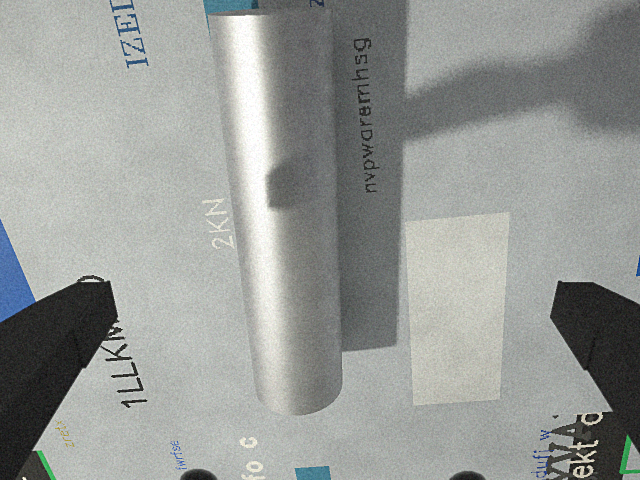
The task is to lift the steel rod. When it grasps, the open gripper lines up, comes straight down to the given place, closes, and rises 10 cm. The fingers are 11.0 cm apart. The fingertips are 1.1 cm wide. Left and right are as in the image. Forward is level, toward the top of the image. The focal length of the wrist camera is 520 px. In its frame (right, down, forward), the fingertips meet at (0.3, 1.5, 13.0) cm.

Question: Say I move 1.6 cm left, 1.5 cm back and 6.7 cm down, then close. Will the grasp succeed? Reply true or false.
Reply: true

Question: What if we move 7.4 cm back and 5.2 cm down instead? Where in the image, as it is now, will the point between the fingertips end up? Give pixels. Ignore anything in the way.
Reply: (329, 381)

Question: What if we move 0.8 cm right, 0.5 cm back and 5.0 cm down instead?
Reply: (355, 230)
